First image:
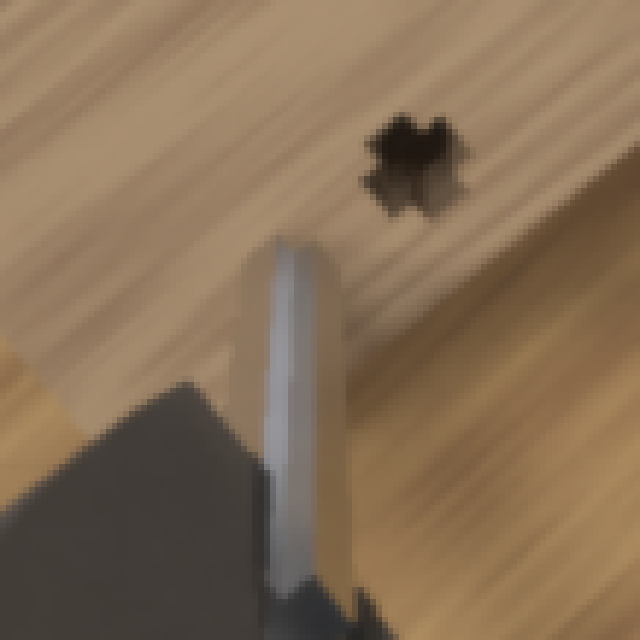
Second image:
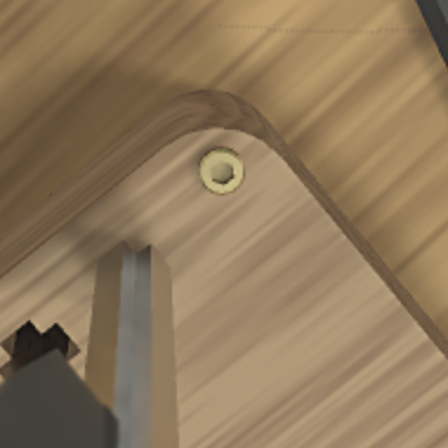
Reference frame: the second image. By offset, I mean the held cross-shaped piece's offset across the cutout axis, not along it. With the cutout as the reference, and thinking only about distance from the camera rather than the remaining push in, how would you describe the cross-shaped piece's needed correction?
Further from the camera

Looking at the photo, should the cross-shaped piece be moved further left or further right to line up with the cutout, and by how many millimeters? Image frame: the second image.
Further left, 8.9 mm
